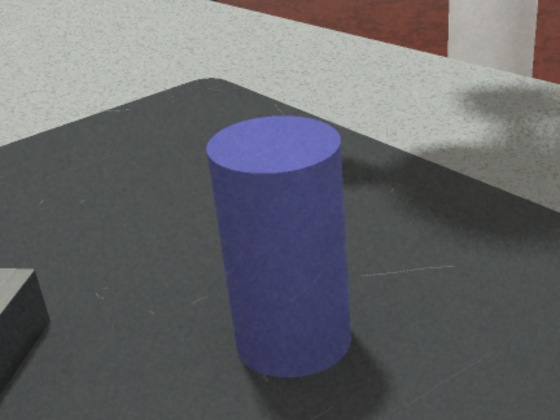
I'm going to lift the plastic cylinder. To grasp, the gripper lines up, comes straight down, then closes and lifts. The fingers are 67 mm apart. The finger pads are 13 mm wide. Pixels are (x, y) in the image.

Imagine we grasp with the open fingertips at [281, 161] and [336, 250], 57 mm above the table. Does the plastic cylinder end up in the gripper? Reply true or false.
true
